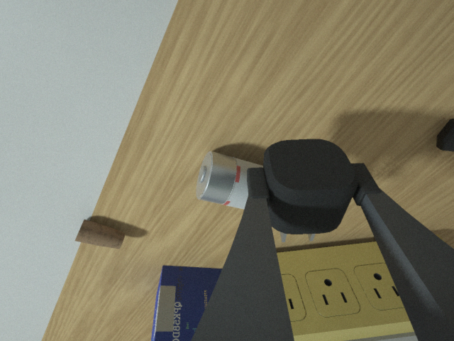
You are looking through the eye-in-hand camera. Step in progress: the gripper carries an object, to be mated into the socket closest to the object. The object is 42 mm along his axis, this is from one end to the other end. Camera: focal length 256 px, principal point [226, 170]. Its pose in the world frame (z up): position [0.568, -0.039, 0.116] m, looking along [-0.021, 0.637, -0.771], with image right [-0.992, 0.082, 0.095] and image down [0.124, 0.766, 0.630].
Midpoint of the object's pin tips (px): [293, 226]
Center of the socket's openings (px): [279, 297]
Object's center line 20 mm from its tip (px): [299, 200]
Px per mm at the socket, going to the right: 1.5
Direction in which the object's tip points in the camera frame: [0.04, 0.72, 0.69]
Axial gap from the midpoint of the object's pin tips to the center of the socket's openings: 76.8 mm
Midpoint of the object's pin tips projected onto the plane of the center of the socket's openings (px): [280, 298]
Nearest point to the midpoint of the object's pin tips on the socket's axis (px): [292, 225]
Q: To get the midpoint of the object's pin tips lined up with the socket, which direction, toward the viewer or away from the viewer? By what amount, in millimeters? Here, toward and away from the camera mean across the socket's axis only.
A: 1.0 mm away
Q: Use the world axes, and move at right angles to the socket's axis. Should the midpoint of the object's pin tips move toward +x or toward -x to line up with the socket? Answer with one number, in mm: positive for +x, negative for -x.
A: -0.1
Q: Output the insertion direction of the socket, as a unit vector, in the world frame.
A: [0.04, 1.00, 0.00]
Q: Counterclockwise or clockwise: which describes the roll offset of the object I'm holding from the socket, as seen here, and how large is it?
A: Clockwise, 4°.
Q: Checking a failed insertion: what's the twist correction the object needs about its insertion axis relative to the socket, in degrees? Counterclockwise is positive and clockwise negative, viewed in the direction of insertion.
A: 4°
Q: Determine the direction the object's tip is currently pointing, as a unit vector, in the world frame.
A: [0.03, 1.00, -0.07]
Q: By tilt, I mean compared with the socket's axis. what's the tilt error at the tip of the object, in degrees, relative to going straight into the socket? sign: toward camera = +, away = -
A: -4°
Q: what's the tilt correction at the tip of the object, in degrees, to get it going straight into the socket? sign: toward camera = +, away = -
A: +4°
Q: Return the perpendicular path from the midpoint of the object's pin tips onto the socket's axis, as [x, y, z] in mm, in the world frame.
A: [-0.1, 0.0, -1.0]
